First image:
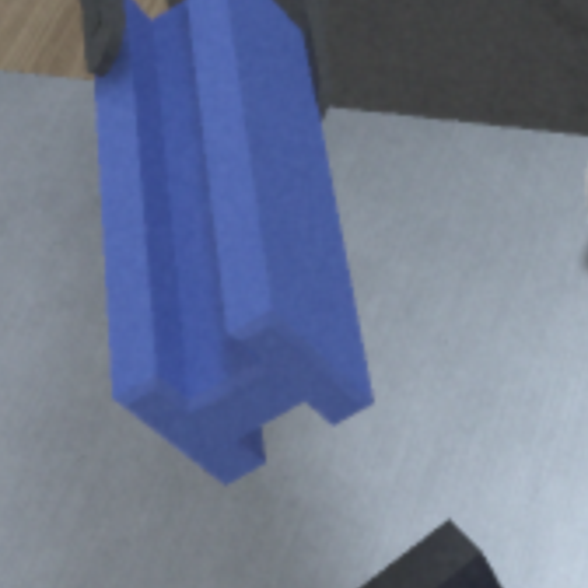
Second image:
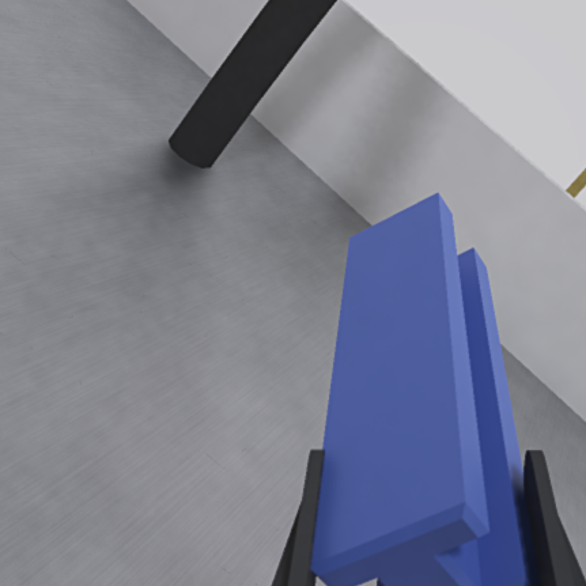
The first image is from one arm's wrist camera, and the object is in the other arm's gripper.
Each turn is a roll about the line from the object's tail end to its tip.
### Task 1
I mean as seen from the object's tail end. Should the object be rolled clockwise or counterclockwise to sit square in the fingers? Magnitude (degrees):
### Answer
clockwise, 31 deg
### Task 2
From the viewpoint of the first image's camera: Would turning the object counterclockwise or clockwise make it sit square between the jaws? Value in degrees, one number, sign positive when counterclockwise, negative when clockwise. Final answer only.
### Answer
31
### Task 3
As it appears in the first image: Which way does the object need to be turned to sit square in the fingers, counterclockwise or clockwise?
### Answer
counterclockwise
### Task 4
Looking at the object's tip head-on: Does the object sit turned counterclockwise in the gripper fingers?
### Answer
no
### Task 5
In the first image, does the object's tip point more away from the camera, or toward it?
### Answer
toward
